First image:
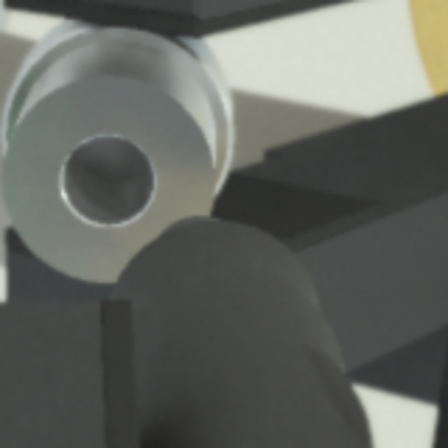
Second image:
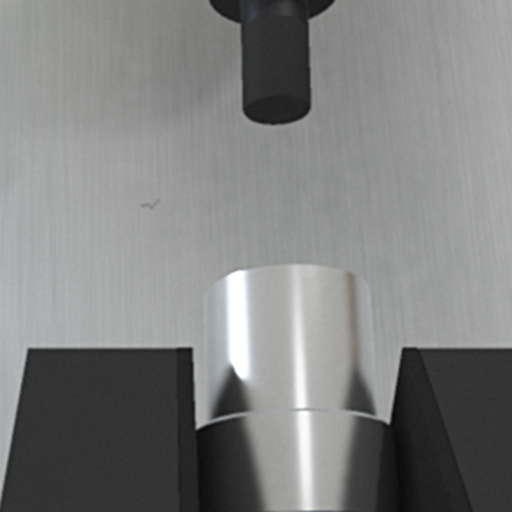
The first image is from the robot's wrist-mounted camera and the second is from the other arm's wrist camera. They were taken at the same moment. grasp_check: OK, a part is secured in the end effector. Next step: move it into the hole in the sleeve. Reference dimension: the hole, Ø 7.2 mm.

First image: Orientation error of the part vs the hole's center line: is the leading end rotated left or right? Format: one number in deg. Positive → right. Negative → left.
-5
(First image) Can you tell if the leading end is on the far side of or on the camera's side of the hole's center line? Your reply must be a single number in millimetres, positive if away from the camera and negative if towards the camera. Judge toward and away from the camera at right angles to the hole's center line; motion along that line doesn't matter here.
+0.5
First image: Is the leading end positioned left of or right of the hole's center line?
Right
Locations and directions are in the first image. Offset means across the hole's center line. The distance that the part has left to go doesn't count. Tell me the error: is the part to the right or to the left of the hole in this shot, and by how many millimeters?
To the right, 7.2 millimeters
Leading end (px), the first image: (197, 262)
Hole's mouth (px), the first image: (108, 181)
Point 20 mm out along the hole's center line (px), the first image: (93, 255)
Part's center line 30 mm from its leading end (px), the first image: (236, 420)
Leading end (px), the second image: (276, 110)
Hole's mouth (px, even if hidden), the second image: (286, 295)
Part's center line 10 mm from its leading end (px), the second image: (274, 21)
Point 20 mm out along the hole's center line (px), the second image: (280, 122)
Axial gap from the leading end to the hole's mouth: 17.2 mm
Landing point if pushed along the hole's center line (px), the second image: (282, 269)
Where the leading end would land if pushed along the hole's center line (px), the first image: (199, 197)
